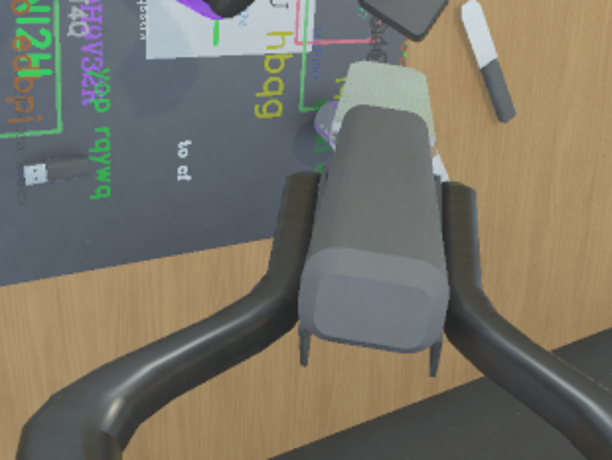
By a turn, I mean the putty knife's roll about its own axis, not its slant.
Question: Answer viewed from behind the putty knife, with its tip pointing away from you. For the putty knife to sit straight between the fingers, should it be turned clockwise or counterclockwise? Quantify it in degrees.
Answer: 5° counterclockwise
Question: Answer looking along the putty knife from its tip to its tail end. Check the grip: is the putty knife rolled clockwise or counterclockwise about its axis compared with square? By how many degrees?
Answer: 5° counterclockwise
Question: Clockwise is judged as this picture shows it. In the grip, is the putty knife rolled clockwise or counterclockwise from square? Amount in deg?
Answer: 5° clockwise
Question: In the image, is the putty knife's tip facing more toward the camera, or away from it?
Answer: Away
